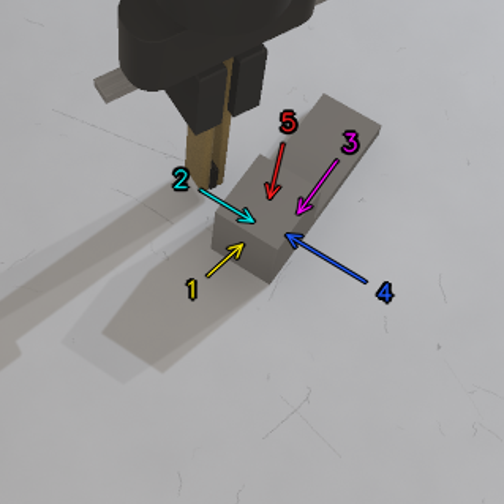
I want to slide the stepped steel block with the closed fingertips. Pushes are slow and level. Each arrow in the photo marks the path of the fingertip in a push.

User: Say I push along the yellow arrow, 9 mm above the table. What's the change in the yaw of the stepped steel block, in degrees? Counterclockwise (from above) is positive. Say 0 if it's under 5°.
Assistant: 0
